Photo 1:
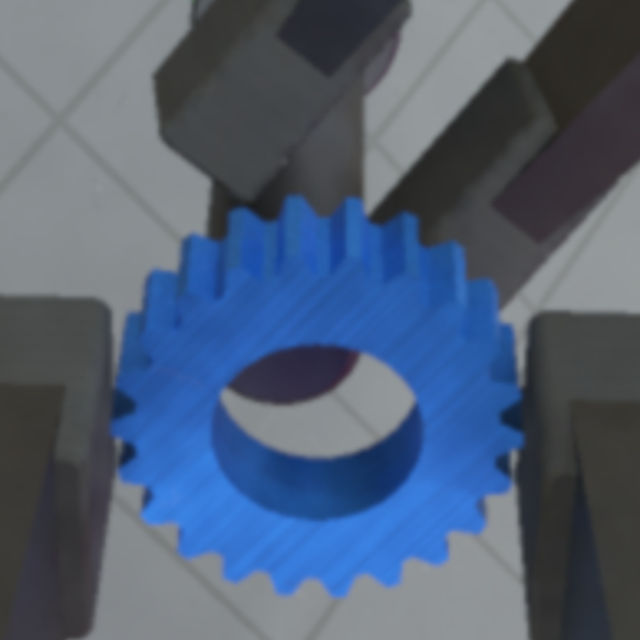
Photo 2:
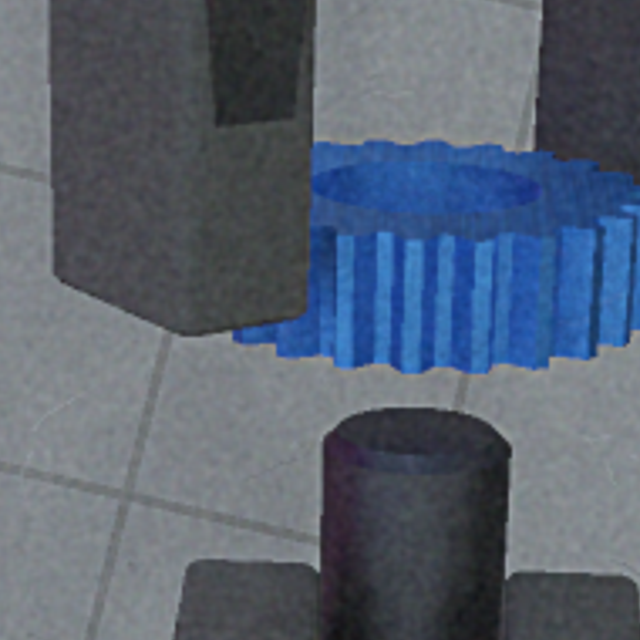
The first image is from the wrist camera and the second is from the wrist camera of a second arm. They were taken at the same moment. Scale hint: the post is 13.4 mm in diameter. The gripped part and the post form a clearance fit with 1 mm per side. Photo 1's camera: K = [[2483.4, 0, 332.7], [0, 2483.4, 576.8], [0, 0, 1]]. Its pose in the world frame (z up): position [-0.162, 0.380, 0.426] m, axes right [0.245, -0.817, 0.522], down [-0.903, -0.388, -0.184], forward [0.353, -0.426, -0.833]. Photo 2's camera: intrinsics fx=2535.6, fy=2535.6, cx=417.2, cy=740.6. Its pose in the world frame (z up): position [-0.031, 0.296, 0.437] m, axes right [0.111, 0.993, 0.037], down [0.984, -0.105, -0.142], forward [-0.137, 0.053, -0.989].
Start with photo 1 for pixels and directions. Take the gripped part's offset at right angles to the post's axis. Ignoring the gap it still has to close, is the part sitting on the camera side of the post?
Yes
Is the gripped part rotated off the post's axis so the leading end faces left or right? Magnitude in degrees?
0°
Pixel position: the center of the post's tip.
(279, 342)
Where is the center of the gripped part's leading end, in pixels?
(318, 372)
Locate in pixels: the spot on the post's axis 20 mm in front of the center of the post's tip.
(271, 489)
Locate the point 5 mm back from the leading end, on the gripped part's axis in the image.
(317, 409)
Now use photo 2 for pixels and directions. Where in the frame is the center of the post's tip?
(417, 430)
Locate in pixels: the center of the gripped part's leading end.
(421, 309)
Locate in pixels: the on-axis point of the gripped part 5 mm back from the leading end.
(423, 236)
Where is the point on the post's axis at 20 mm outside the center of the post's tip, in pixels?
(427, 145)
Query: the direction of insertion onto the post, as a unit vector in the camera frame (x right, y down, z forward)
[-0.04, 0.91, 0.41]
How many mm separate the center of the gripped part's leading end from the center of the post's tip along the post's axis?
10.0 mm
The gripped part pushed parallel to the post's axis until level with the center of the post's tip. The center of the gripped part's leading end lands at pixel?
(416, 452)
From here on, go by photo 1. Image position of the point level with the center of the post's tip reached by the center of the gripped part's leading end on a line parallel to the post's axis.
(320, 302)
